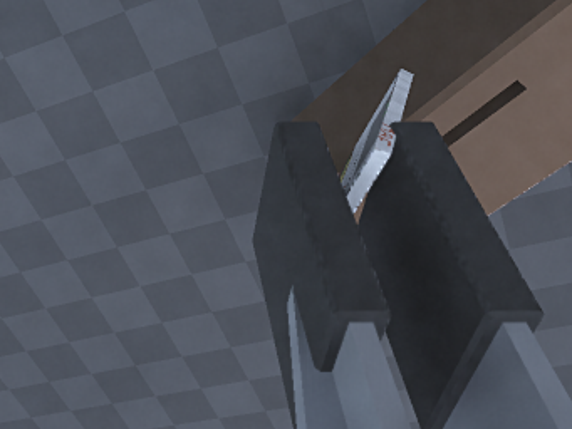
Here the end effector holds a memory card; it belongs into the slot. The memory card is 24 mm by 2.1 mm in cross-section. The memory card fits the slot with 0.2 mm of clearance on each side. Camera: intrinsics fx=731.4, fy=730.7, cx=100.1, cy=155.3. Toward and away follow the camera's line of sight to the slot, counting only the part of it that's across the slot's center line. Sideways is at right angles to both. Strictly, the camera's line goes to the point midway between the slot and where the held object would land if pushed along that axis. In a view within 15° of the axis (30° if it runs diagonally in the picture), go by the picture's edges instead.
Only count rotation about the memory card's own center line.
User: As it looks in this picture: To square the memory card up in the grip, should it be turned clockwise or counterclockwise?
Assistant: counterclockwise
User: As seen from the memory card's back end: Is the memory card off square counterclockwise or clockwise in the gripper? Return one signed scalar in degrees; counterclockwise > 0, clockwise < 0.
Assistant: -18
